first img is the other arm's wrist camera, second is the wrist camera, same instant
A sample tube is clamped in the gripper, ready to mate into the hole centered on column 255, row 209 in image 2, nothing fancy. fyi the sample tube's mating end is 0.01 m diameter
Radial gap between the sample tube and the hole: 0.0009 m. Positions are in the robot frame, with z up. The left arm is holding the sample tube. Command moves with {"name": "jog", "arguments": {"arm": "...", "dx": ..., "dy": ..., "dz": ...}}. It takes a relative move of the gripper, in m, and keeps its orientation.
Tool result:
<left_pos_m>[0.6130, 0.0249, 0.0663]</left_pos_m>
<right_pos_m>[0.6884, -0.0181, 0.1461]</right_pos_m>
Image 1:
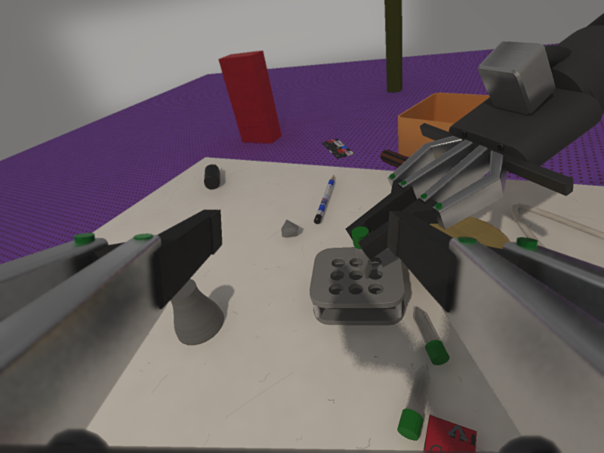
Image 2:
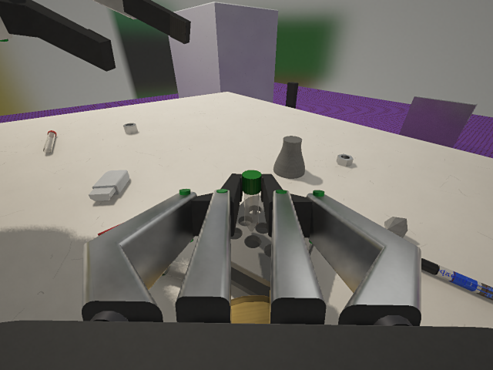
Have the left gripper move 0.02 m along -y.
{"name": "jog", "arguments": {"arm": "left", "dx": 0.0000, "dy": -0.0200, "dz": 0.0000}}
